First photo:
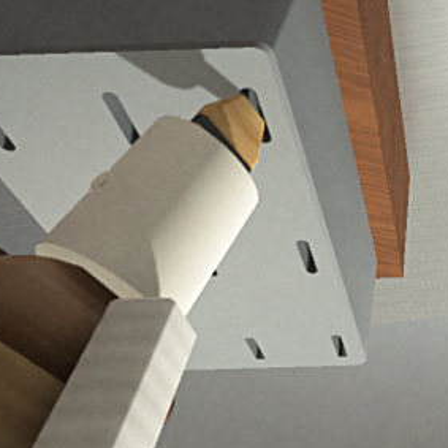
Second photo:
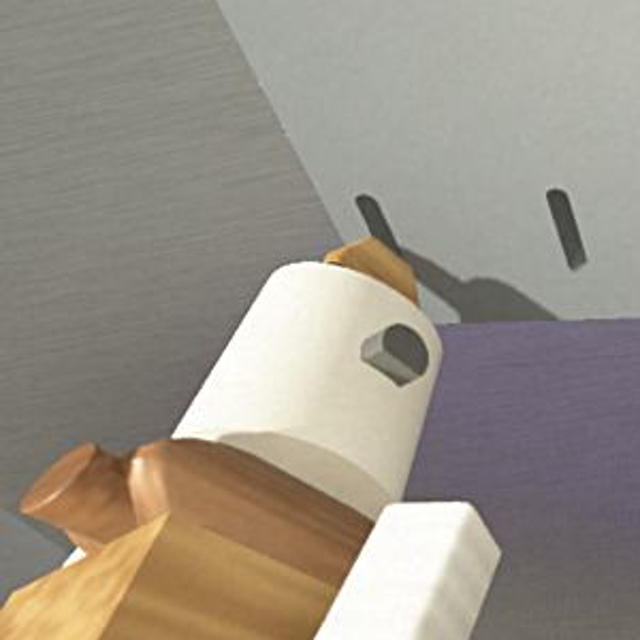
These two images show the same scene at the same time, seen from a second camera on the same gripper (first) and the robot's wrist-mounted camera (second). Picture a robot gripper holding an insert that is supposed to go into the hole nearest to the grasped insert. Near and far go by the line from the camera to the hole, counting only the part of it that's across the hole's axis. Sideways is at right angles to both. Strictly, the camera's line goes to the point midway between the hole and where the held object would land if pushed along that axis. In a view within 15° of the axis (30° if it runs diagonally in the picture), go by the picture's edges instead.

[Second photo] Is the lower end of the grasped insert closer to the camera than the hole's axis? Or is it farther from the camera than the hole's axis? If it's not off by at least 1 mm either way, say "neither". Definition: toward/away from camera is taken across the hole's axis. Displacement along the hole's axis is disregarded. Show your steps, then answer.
The second photo: tip at [389, 255], hole at [384, 238]
The first photo: tip at [251, 109], hole at [256, 116]
Let g be the gap along the axis, d the offset away from the second photo's camera, and s the offset to the right in the second photo
s ≈ 2.4 mm
In the second photo it looks 1.9 mm out along the axis: 0.75 g + 0.66 d - 0.01 s = 1.9
In the first photo it looks -1.2 mm out along the axis: 0.75 g - 0.63 d - 0.2 s = -1.2
Solving: g = 0.8 mm, d = 2.0 mm
Final answer: farther
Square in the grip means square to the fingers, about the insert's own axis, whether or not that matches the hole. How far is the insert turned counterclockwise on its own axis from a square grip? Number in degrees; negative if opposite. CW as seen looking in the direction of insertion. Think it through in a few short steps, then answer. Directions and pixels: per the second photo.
Across its tip, its midline runs from [367, 237] to [410, 273]
Square in the fingers, that would run from [378, 233] to [400, 277]
So it's rolled about 22° counterclockwise
Final answer: 22
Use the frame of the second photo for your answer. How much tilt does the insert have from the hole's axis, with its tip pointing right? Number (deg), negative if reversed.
-10
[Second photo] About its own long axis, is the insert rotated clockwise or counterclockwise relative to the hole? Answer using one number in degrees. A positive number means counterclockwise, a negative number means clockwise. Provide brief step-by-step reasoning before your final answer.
Across its tip, its midline runs from [367, 237] to [410, 273]
Matched to the hole, that would run from [378, 233] to [400, 277]
So it's rolled about 22° counterclockwise
Final answer: 22
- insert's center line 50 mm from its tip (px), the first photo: [81, 328]
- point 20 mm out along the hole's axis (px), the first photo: [228, 186]
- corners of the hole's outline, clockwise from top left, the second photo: [351, 195], [374, 195], [413, 278], [393, 278]
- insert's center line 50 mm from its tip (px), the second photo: [270, 535]
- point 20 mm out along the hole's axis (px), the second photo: [310, 325]
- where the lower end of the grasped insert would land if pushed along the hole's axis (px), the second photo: [392, 252]
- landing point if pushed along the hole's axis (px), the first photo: [252, 106]
